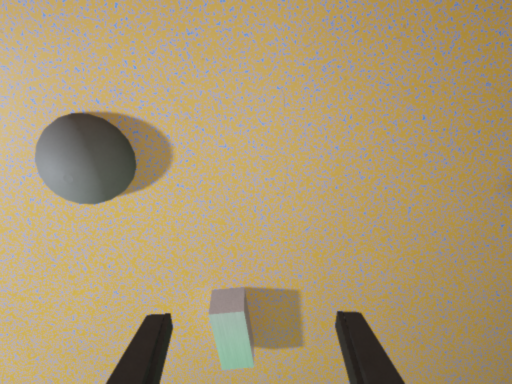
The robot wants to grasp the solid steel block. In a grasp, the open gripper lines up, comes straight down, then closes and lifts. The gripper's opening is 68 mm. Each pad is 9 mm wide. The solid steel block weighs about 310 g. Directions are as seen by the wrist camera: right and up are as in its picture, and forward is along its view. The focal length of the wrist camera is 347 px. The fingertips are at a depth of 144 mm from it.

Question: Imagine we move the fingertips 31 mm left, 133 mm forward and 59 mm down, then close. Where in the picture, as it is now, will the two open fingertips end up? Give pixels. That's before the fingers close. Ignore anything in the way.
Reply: (173, 332) and (258, 331)

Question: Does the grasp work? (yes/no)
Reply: yes
